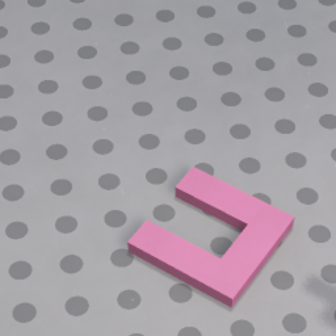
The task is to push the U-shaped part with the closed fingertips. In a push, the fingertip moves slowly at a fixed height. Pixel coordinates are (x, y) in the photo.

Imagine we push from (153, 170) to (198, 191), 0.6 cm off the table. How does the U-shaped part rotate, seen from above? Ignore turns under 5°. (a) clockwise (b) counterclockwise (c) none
a
